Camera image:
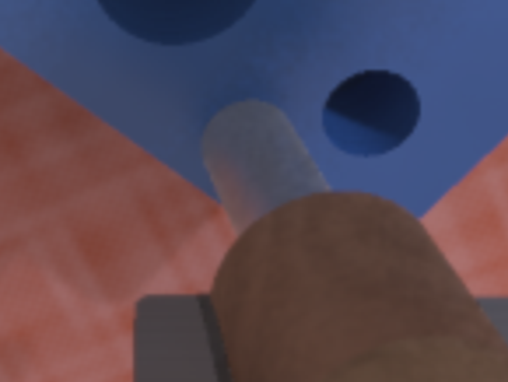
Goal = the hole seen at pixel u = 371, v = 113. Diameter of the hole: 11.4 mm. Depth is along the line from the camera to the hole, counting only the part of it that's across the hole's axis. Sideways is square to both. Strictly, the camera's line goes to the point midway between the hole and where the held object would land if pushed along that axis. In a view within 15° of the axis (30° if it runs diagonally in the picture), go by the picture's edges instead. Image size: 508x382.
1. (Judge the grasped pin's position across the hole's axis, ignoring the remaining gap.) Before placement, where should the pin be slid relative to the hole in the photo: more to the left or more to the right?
It should be slid more to the right.
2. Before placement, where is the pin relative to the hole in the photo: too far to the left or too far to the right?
It's too far to the left.
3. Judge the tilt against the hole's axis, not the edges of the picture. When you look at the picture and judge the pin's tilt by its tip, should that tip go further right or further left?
The tip should go further right.
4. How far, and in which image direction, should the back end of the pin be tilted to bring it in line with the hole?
4.1° to the left
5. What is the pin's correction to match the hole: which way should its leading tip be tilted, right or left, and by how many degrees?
Right, 4.1 degrees
